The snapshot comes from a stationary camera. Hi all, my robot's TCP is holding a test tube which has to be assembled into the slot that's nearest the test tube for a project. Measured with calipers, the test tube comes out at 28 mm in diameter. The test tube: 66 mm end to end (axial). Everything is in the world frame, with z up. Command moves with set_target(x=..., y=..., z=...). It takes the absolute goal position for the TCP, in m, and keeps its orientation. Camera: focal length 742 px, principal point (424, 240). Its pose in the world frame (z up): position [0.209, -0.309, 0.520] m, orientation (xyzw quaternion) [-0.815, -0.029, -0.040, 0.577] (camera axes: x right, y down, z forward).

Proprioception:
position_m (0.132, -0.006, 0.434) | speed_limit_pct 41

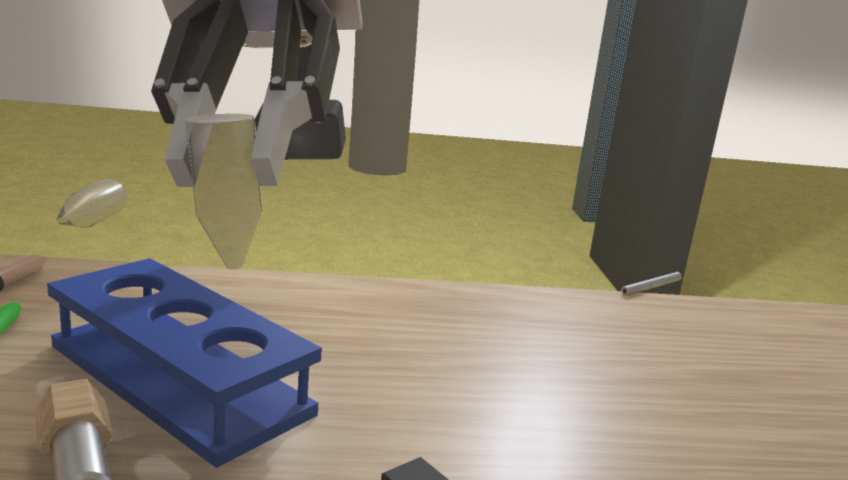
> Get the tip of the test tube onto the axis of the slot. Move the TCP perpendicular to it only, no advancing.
set_target(x=0.132, y=-0.006, z=0.434)
